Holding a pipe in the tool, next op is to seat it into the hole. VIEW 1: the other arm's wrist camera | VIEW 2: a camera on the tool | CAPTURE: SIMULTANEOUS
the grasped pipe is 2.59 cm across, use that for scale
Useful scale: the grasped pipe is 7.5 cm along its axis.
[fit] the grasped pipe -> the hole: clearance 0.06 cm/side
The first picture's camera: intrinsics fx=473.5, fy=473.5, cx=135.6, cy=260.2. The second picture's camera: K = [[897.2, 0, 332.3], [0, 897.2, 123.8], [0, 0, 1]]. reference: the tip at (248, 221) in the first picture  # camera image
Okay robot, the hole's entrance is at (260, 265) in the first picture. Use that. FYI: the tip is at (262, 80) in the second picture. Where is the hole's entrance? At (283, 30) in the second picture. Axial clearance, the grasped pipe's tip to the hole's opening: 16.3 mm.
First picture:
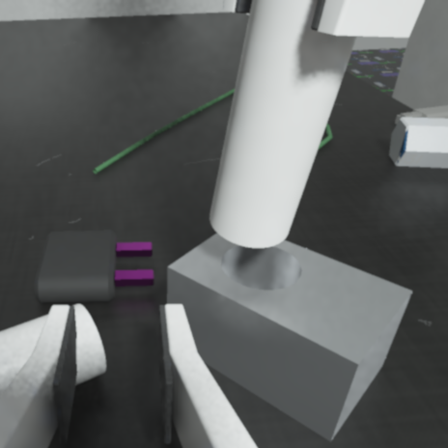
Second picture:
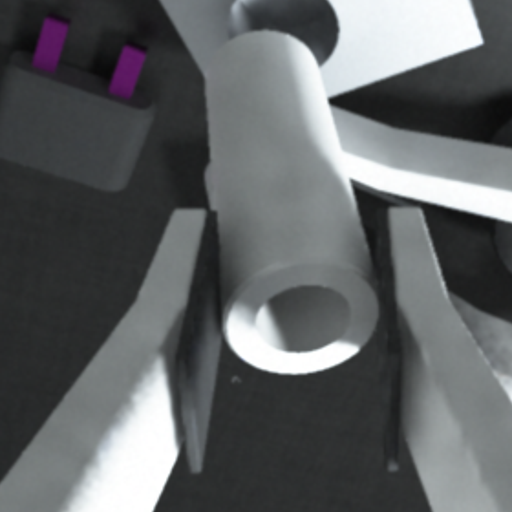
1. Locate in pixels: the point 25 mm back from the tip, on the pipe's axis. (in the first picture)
(267, 154)
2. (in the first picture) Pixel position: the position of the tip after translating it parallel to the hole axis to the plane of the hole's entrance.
(243, 261)
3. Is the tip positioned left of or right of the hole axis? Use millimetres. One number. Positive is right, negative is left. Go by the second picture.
-4
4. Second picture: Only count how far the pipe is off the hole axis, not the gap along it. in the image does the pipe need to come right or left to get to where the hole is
right
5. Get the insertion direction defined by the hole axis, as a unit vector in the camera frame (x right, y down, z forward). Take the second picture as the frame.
[0.00, -0.57, 0.82]
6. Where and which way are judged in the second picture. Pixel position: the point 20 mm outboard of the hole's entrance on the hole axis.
(279, 74)
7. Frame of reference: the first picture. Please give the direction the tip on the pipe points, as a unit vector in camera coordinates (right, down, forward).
[-0.05, 0.73, 0.68]
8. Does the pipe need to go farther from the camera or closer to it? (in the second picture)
Closer to the camera, by 5 mm.
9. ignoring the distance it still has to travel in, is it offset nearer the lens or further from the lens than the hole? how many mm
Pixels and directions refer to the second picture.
further from the lens, 5 mm
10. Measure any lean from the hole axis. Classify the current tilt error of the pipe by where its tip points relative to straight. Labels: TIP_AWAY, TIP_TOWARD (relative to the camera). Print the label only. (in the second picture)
TIP_AWAY
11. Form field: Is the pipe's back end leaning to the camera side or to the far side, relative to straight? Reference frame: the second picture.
The back end leans 2.0° to the camera side.
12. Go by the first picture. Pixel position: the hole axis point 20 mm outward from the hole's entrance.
(268, 215)
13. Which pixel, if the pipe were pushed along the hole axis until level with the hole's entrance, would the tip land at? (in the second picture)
(266, 45)
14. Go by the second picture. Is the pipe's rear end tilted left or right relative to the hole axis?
right
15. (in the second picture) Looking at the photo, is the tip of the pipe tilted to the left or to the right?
To the left.
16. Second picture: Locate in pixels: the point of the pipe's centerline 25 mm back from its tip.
(273, 143)
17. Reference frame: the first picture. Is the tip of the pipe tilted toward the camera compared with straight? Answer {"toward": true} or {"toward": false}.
{"toward": false}
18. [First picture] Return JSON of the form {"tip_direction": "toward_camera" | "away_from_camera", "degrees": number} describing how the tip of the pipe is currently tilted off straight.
{"tip_direction": "away_from_camera", "degrees": 6.0}
